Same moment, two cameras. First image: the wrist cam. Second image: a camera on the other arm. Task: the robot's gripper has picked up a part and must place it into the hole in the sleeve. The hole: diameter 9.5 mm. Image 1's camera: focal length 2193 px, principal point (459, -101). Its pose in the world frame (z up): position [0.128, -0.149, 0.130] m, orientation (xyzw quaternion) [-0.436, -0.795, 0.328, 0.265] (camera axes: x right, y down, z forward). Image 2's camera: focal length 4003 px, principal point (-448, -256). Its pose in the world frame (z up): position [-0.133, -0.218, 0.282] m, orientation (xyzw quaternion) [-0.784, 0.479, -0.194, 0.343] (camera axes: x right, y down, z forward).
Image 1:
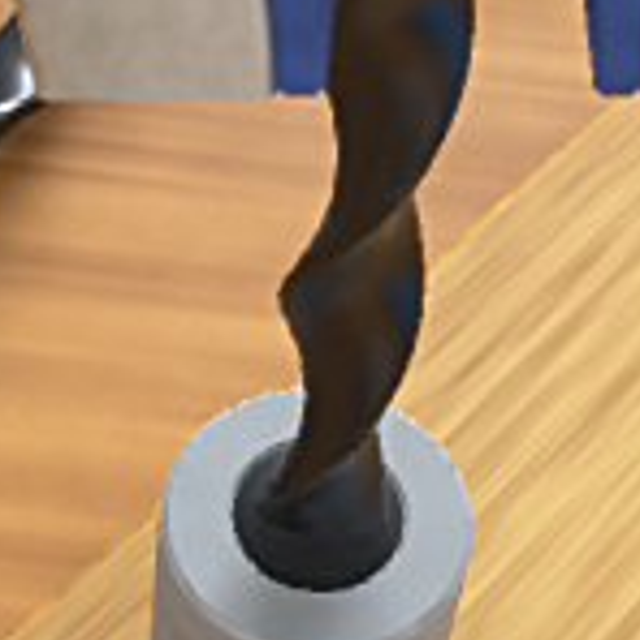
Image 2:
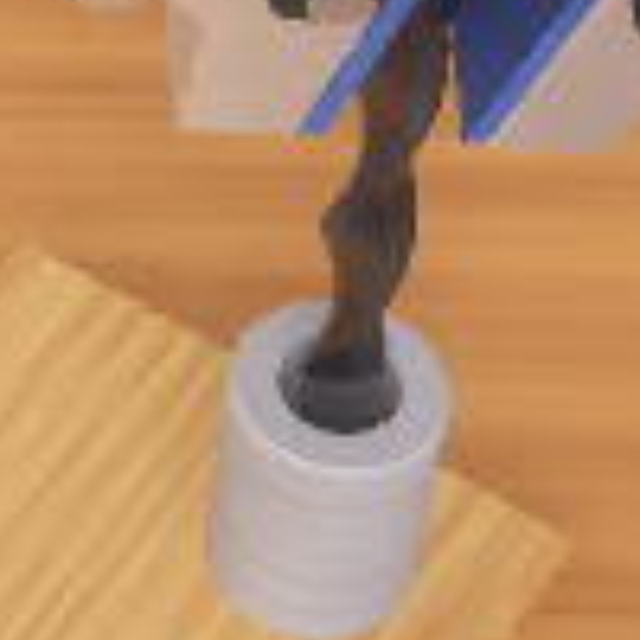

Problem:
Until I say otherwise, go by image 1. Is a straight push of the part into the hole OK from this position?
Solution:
Yes. It's lined up and straight, so push it straight in.
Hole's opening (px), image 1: (318, 513)
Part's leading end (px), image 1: (318, 510)
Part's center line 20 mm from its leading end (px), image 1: (354, 277)
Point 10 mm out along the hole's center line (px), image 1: (336, 404)
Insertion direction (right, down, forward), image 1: [-0.13, 0.75, 0.64]
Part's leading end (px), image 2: (341, 366)
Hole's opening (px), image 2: (339, 383)
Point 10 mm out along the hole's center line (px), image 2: (354, 303)
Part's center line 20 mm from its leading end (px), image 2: (372, 202)
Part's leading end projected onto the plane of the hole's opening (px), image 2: (339, 375)
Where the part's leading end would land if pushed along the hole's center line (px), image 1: (316, 523)
